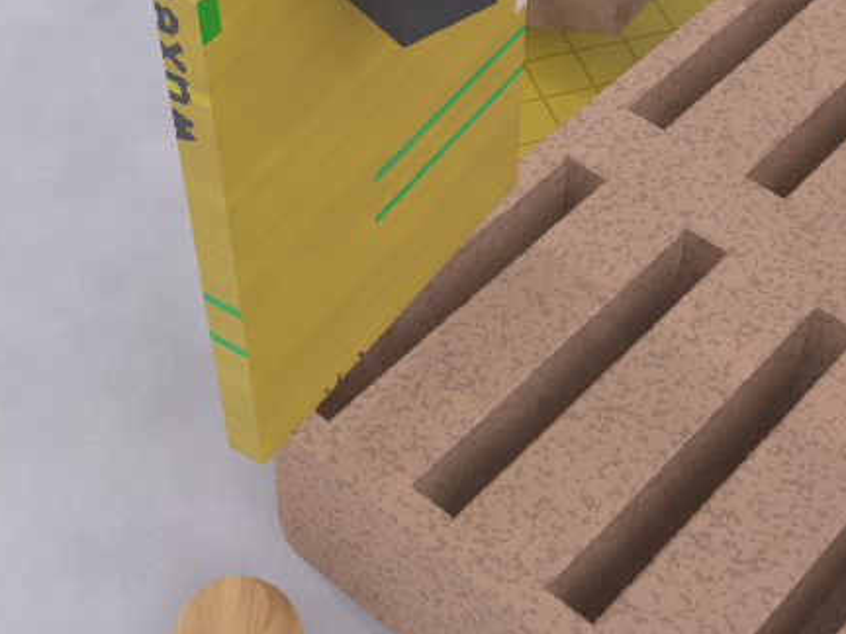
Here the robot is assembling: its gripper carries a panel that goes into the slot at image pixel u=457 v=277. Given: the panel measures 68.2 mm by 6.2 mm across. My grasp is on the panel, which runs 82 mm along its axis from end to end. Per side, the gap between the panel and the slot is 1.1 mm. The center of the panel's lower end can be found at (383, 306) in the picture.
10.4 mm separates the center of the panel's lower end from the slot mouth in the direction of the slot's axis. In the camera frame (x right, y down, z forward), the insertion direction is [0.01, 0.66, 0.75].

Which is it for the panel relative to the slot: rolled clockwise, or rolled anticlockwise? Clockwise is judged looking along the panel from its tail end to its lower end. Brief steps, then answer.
Across its lower end, its midline runs from (366, 298) to (399, 314)
Matched to the slot, that would run from (368, 296) to (398, 316)
So it's rolled about 8° anticlockwise
=> anticlockwise
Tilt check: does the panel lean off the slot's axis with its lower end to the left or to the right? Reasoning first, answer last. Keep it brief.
Lower end at (383, 306)
50 mm back along its center line: (373, 54)
If it were straight, that would be at (385, 59)
The difference has a component of 12.5 px to the left
At about 7.71 px/mm, that's 12.5 / 7.71 = 1.6 mm
Its tail end leans asin(1.6 / 50) = 2° that way, so its lower end points to the right
=> right
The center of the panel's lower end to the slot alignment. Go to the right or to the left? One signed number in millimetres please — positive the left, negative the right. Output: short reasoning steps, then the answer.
Lower end at (383, 306), slot at (457, 277)
Gap along the axis ≈ 10.4 mm
Pushed straight in, it lands at (382, 348)
Its miss has a component of 72.0 px to the left
Scale that way ≈ 6.18 px/mm
Offset = 72.0 / 6.18 = 11.7 mm
=> -11.7
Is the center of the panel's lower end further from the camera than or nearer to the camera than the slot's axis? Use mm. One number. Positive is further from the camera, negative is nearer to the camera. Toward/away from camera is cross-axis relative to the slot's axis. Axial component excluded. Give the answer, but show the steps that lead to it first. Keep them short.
Lower end at (383, 306), slot at (457, 277)
Gap along the axis ≈ 10.4 mm
Pushed straight in, it lands at (382, 348)
Its miss has a component of 73.5 px nearer to the camera
Scale that way ≈ 4.76 px/mm
Offset = 73.5 / 4.76 = 15.4 mm
=> -15.4
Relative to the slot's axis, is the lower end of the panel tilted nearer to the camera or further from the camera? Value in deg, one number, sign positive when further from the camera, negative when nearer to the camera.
-1
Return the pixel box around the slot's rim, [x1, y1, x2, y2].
[289, 154, 606, 419]
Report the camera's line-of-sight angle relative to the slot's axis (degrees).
41°
